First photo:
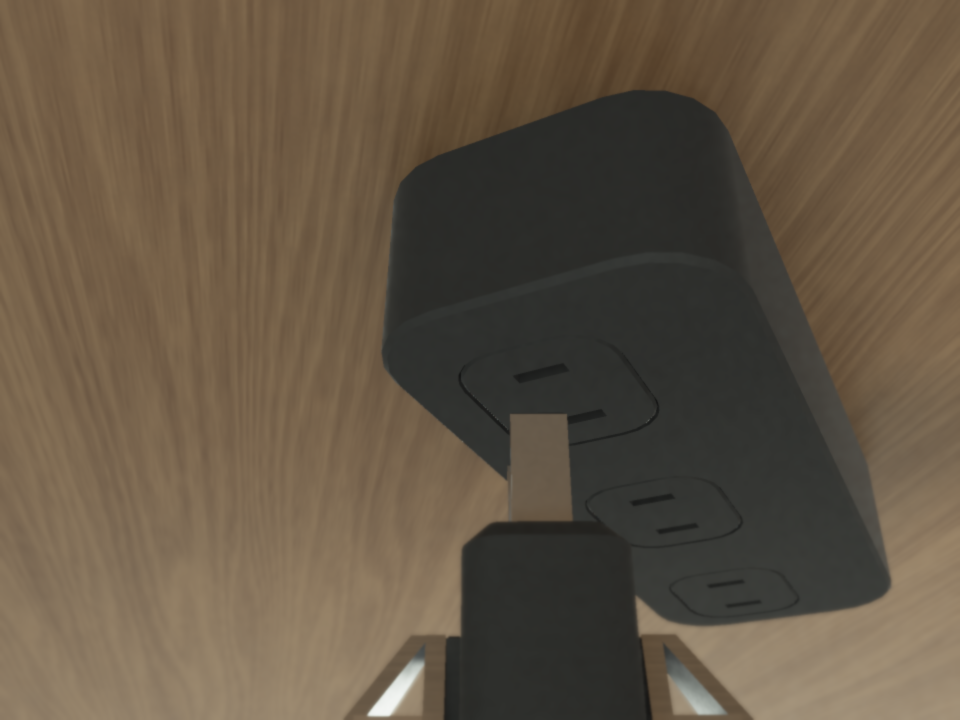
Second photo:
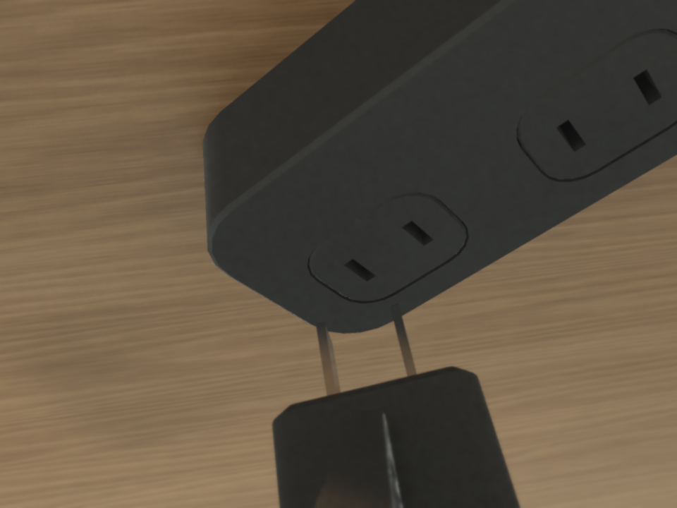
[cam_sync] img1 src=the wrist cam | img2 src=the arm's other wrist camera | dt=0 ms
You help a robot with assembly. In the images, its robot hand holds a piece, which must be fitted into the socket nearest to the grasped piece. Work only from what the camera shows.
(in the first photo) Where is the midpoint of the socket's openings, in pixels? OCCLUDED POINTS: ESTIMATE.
[561, 396]
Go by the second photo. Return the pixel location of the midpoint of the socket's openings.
[388, 252]
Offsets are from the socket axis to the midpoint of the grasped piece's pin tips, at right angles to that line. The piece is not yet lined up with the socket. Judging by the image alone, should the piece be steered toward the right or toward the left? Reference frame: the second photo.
Toward the right
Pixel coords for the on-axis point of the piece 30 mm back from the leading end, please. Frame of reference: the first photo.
[544, 704]
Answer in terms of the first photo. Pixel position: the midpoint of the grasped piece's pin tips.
[535, 441]
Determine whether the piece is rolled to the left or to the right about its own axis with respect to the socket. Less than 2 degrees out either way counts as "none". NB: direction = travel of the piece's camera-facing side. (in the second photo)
right
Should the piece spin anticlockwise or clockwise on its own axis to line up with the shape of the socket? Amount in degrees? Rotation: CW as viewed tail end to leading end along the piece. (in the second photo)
anticlockwise, 27.1 degrees
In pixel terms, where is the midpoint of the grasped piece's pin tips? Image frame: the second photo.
[360, 323]
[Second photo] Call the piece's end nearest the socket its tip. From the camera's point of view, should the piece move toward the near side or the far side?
Toward the near side.
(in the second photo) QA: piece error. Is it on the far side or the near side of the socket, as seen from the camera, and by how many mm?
Far side, 3.9 mm
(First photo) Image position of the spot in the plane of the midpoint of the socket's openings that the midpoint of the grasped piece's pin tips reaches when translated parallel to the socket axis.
[534, 364]
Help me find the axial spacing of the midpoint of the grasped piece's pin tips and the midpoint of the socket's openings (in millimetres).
10.5 mm
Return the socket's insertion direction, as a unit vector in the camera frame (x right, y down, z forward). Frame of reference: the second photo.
[-0.16, -0.74, 0.65]
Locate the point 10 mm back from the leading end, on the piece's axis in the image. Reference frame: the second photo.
[370, 372]
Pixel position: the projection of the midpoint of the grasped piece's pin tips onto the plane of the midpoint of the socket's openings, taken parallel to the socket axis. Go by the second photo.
[350, 276]
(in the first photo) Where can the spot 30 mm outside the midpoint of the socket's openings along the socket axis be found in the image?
[567, 625]
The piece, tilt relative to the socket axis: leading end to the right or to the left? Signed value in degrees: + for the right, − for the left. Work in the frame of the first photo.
-1.0
